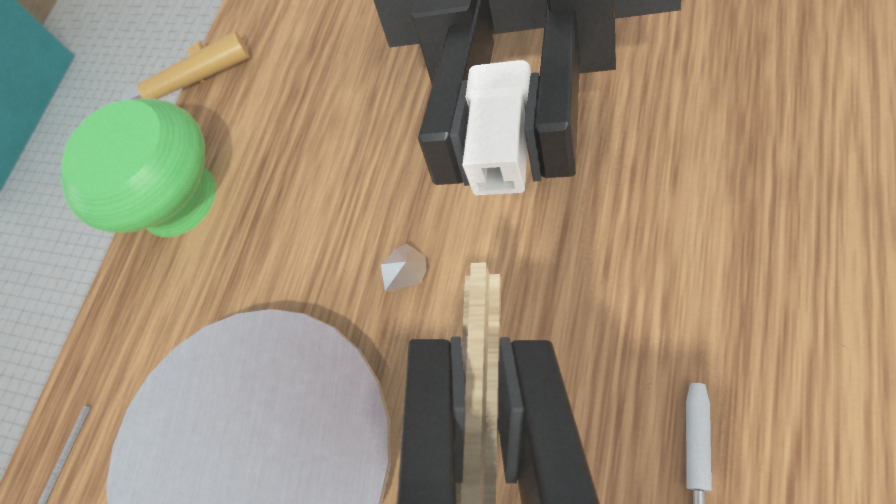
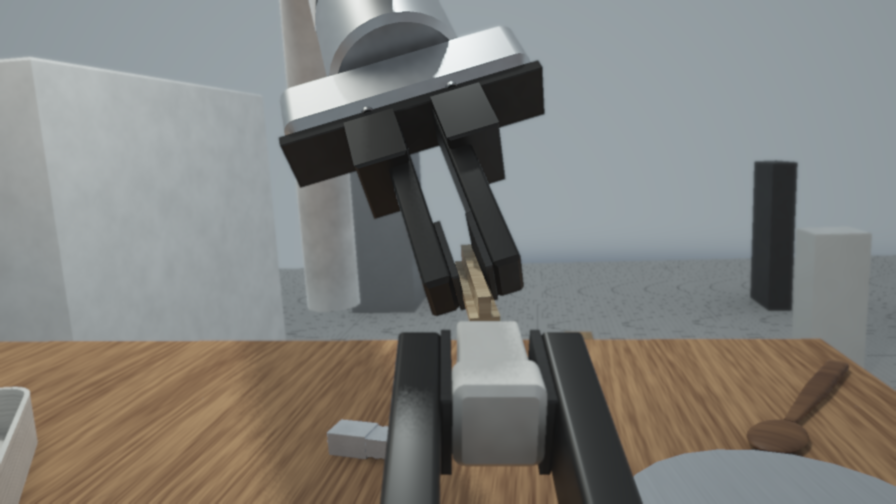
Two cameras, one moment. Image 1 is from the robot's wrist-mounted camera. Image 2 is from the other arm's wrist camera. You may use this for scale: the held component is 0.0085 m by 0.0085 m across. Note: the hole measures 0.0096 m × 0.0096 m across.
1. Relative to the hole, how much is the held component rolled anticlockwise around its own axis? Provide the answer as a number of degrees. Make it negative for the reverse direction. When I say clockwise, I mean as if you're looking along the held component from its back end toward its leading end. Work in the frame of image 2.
-3
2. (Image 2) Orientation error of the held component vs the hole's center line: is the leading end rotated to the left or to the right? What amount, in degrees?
right, 3 deg
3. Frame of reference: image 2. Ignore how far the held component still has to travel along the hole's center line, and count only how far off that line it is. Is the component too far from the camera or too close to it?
Too far from the camera, by 1.3 mm.
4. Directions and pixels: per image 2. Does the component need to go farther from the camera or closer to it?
Closer to the camera, by 1.3 mm.
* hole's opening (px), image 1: (494, 179)
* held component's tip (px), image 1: (481, 270)
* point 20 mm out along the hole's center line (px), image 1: (487, 245)
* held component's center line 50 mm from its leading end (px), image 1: (473, 489)
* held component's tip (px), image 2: (485, 311)
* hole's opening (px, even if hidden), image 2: (486, 348)
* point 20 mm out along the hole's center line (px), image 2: (481, 316)
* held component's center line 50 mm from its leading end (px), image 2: (468, 261)
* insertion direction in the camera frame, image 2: [0.00, 0.28, -0.96]
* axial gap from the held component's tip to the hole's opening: 26.5 mm
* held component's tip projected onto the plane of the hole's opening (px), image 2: (492, 353)
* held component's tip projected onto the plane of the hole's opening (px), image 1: (489, 181)
